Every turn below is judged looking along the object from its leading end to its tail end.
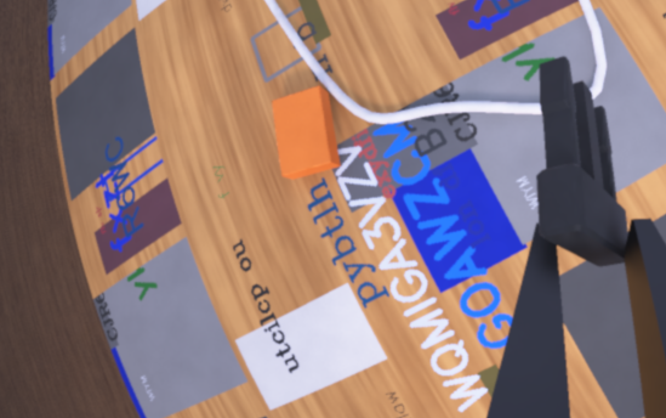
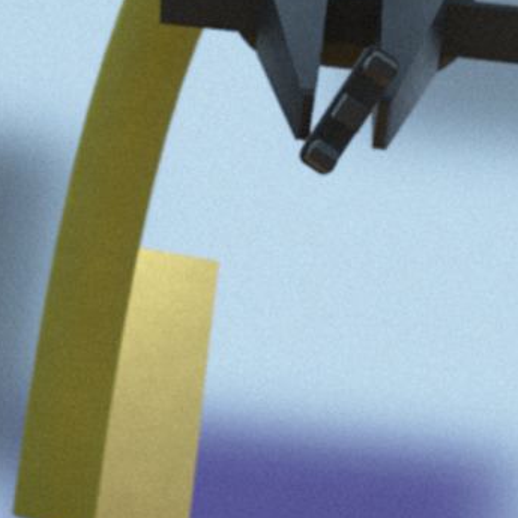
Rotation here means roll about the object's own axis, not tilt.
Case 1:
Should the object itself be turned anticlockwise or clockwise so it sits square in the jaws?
Anticlockwise
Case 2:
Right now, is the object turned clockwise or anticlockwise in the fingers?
Clockwise
